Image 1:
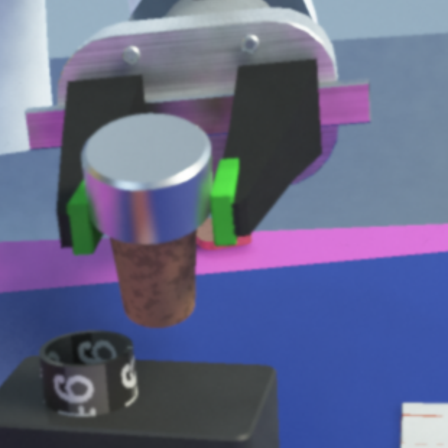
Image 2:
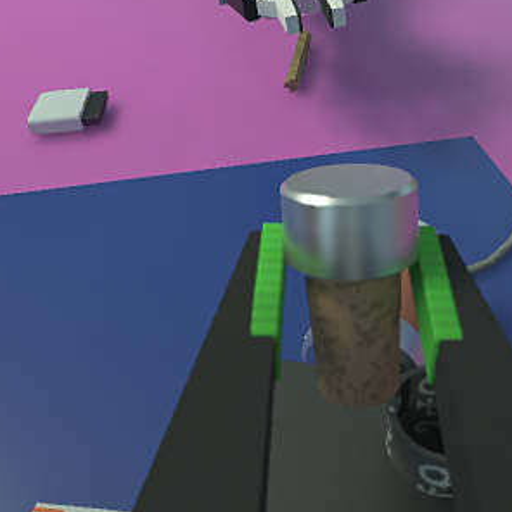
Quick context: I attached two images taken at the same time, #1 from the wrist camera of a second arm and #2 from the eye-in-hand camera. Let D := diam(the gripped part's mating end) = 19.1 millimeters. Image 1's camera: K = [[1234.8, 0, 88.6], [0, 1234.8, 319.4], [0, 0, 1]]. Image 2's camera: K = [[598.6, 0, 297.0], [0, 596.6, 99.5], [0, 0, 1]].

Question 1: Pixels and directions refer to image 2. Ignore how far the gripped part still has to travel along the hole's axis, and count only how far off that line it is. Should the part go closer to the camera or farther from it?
Farther
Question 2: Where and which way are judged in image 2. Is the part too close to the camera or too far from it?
Too close
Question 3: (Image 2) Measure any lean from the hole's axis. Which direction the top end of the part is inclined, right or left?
It is inclined to the left.
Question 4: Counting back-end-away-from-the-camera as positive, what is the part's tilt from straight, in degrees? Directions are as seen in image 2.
20 degrees
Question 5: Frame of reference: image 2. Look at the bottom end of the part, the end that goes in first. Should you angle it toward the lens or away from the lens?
away
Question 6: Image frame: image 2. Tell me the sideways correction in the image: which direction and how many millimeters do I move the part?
Right, 17.3 mm
